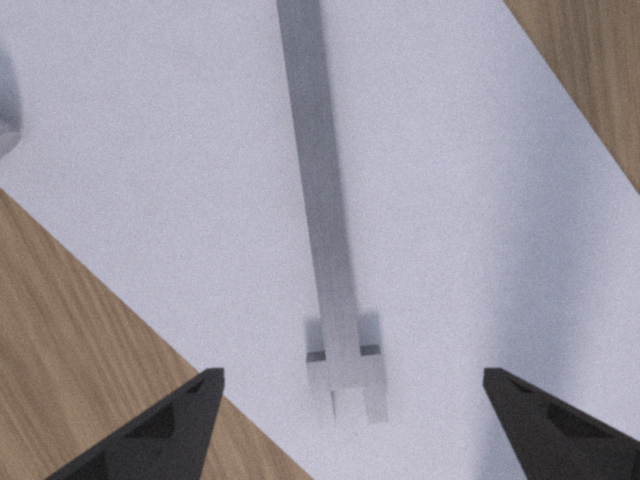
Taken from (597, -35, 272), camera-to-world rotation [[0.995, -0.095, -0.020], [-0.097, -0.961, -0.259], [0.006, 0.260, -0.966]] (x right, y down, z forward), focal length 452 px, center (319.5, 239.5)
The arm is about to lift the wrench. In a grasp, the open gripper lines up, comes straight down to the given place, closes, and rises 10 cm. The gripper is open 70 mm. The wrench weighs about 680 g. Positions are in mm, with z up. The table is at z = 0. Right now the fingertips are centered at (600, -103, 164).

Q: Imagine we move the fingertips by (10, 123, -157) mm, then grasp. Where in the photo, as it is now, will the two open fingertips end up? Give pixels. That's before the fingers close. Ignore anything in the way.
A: (266, 10) and (396, 10)

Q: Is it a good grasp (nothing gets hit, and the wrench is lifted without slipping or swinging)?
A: No
